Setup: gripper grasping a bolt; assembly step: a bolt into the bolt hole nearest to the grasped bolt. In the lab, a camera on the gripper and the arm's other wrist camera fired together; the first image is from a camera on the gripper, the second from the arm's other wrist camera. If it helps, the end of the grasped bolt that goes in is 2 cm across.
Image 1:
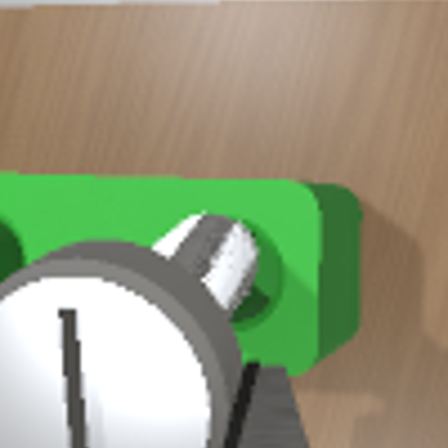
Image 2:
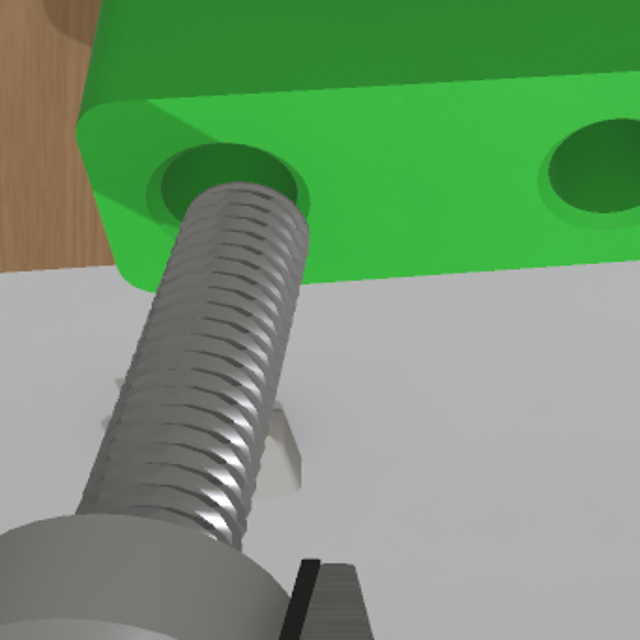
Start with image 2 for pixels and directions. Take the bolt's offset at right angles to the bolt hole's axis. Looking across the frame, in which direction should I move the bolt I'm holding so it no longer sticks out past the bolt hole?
To the left.
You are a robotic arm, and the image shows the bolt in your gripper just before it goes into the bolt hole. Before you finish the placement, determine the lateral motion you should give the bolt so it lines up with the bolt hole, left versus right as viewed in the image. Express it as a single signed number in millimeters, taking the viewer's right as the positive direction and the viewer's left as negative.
-3.1 mm
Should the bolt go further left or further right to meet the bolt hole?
left
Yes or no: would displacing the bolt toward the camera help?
Yes
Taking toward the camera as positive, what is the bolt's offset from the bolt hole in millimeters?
-3.0 mm
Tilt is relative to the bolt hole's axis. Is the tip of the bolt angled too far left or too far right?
Too far right
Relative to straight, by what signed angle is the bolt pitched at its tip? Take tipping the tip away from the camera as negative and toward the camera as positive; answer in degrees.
-8°
